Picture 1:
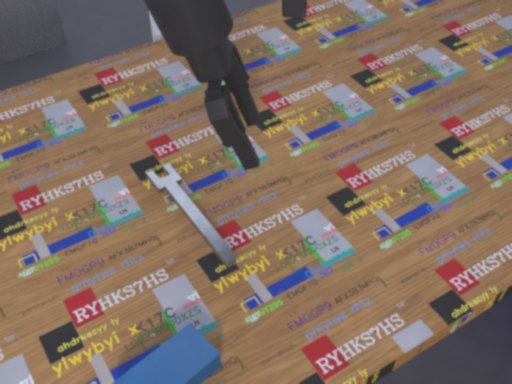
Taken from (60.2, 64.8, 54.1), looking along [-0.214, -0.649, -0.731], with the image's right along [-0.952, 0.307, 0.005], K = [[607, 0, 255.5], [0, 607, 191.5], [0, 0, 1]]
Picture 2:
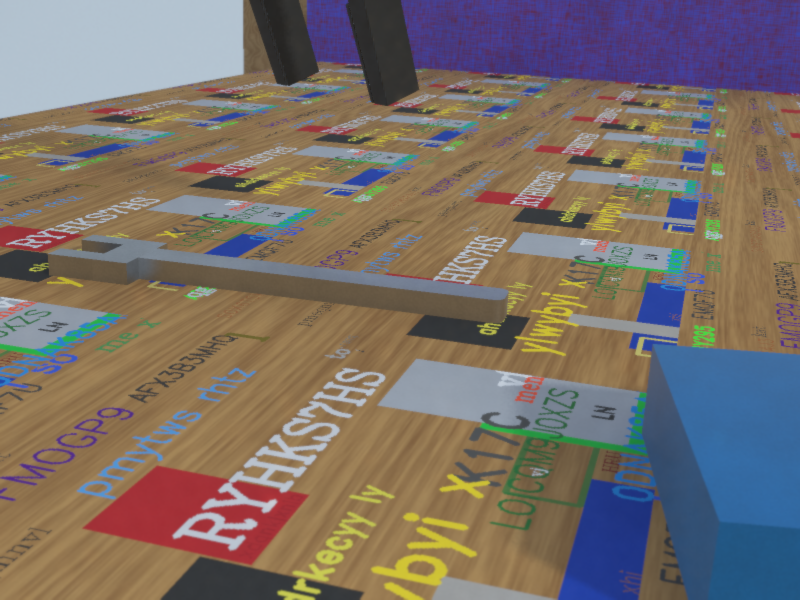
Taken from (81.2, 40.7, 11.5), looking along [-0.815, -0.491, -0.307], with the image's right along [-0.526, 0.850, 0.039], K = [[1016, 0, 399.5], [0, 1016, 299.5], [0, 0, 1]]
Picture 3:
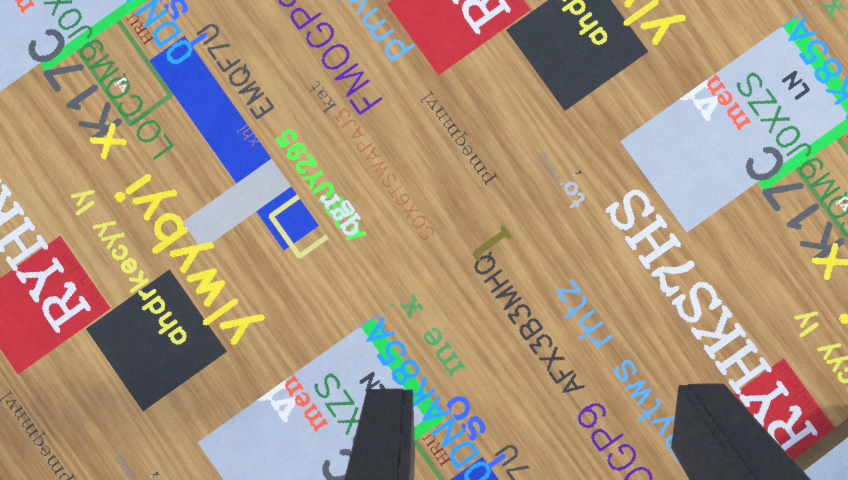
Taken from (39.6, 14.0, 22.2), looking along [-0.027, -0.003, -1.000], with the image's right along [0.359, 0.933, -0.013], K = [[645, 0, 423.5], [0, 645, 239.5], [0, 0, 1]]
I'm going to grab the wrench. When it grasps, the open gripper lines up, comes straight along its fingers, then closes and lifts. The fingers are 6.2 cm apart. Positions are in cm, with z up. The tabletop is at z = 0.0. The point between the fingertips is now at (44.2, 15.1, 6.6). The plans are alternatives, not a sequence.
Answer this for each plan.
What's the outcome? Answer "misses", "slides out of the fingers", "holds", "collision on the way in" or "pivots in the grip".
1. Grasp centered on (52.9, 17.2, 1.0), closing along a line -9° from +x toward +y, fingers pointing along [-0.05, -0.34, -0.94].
slides out of the fingers
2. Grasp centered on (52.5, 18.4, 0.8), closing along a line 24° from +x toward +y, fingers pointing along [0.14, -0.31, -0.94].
holds
